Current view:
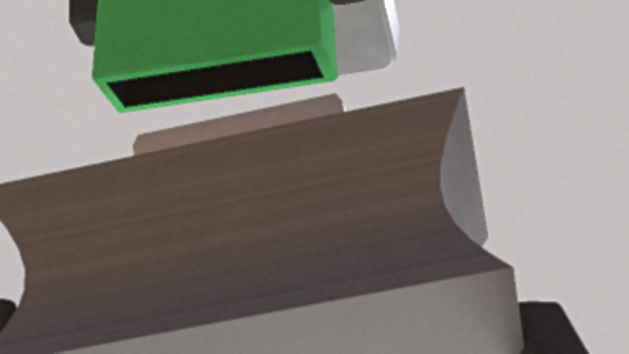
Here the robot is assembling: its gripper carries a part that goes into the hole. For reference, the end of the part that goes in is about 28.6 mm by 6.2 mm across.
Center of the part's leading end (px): [240, 124]
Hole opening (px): [214, 80]
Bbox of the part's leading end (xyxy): [137, 92, 342, 154]
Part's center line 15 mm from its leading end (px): [253, 229]
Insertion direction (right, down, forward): [0.01, -0.77, 0.64]
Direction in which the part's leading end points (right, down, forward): [-0.09, -0.75, 0.66]
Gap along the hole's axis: 8.5 mm
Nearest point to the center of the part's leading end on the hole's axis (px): [213, 134]
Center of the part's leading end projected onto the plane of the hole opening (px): [240, 69]
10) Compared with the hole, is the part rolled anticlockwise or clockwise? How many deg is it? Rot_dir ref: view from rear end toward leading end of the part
4° clockwise
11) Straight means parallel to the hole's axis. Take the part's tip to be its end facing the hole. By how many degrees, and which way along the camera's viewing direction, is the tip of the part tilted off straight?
2° away from the camera
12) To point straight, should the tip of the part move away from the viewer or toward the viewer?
toward
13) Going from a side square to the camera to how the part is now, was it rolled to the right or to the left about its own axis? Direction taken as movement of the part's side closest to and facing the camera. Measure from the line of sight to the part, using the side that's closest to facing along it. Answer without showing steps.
Left
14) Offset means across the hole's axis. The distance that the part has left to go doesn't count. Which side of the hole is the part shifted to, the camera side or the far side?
The camera side, 3.1 mm.
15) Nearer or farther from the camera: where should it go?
farther
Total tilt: 6°
